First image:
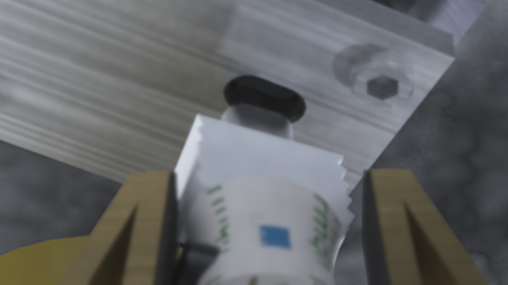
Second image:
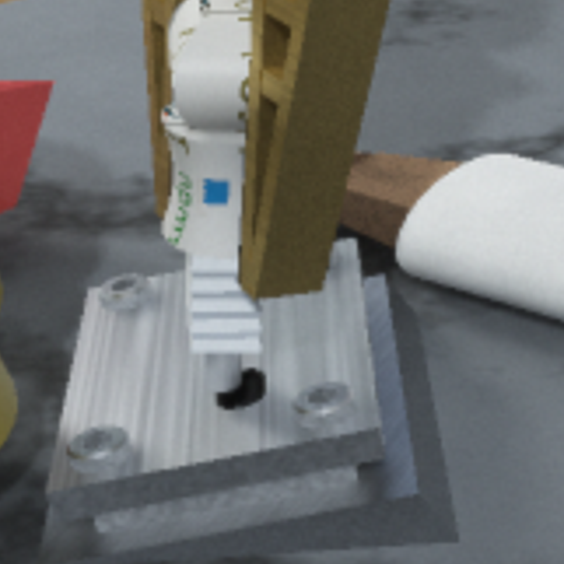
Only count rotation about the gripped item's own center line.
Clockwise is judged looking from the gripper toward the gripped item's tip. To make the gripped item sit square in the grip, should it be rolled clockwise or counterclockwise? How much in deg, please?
21° counterclockwise
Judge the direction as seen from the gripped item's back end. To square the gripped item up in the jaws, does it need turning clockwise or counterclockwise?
Counterclockwise
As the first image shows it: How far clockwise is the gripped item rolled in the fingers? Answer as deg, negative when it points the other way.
21
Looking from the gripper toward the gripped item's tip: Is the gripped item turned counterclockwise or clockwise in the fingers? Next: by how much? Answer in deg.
21° clockwise
